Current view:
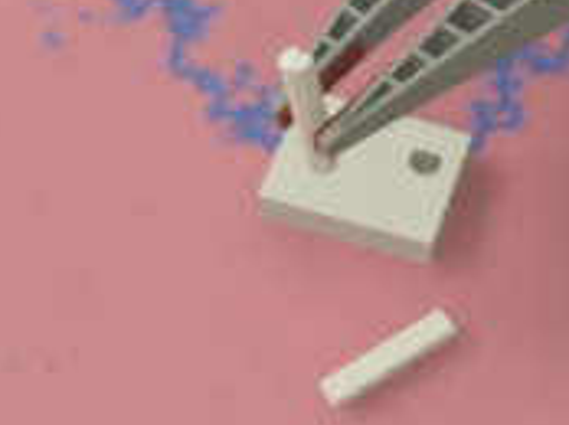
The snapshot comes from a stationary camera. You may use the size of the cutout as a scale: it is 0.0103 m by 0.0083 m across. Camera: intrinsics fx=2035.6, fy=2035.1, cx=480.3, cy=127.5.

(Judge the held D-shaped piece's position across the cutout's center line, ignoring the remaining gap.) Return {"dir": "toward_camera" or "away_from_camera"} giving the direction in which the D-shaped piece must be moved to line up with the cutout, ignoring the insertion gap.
{"dir": "away_from_camera"}
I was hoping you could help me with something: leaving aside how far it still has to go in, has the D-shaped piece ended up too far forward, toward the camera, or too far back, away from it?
forward
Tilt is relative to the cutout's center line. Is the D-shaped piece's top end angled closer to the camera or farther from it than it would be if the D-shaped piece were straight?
It's angled farther from the camera.
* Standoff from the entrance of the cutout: 45.2 mm
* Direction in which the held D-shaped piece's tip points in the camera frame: [0.12, 0.68, 0.73]
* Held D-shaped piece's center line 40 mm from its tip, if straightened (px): (321, 76)
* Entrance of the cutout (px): (425, 160)
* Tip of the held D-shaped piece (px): (323, 163)
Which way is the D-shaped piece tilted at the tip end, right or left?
Right
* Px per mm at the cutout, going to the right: 3.4
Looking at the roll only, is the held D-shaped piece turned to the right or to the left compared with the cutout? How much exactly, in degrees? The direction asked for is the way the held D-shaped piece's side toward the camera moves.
Unclear from this view: probably between 29° left and 2° right. I'd look again from closer, or from another side.
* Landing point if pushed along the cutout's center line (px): (325, 250)
